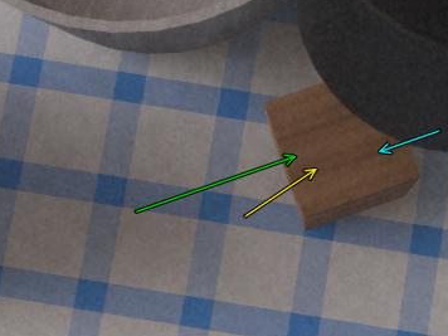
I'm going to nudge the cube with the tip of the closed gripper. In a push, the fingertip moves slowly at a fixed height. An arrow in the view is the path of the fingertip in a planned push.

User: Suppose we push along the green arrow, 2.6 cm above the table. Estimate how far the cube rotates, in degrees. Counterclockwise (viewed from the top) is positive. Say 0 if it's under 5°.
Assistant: 0
